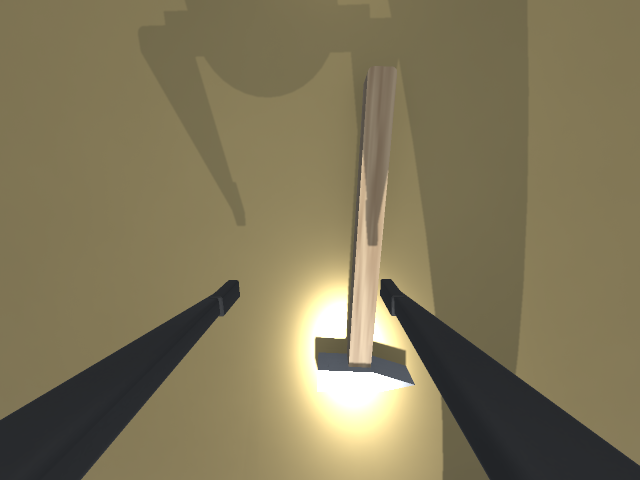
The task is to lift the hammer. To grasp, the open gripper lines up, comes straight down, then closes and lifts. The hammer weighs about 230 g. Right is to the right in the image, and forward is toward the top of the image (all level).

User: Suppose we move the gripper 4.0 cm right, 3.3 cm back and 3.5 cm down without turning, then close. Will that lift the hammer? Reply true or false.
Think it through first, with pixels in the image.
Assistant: Open fingertips: (308, 308) and (417, 308)
Their height above the table: 0.8 cm
Way in: clear.
The fingers overlap it by 0.7 cm from their tips.
Width at the pads: 1.8 cm
Once gripped, the pads press on it head-on.
Weight: about 230 g
Center of mass: (356, 353), 4.1 cm horizontally from the middle of where it's gripped
The pads can hold that.
Answer: true

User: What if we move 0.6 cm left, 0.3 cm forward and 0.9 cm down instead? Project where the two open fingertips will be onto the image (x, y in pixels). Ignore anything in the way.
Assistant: (235, 278) and (367, 277)

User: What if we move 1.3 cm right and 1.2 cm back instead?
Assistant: (261, 306) and (400, 306)

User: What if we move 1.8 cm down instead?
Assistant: (249, 277) and (373, 276)

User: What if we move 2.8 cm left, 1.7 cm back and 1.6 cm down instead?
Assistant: (210, 300) and (332, 300)

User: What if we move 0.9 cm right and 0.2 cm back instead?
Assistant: (254, 290) and (394, 290)

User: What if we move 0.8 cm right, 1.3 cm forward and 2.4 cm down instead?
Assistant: (261, 257) and (383, 256)
